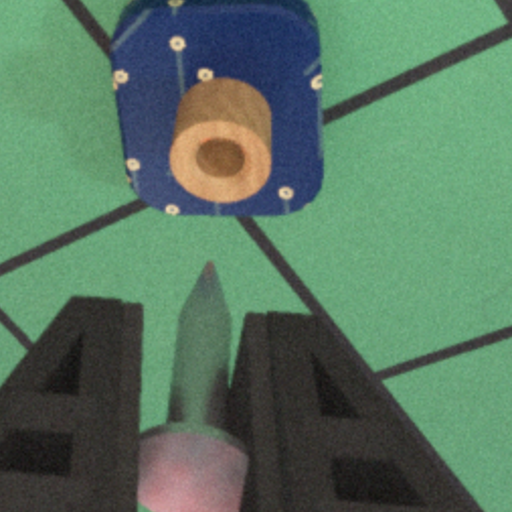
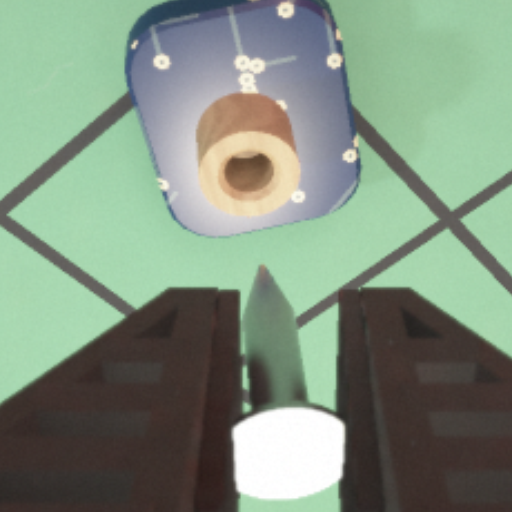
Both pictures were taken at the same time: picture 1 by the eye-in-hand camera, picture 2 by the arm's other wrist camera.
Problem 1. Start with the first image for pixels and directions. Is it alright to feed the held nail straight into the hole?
Yes. It's lined up and straight, so push it straight in.
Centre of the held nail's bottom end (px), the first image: (210, 263)
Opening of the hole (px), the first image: (219, 162)
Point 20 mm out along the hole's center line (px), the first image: (209, 274)
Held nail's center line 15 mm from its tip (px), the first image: (200, 372)
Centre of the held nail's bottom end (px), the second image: (262, 267)
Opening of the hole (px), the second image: (249, 175)
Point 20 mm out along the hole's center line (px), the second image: (263, 276)
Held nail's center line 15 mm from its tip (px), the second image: (274, 363)
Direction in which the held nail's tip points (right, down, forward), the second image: [-0.10, -0.62, 0.78]
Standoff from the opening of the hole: 18 mm
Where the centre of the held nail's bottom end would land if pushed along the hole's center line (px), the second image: (249, 175)
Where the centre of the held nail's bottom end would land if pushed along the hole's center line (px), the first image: (219, 162)
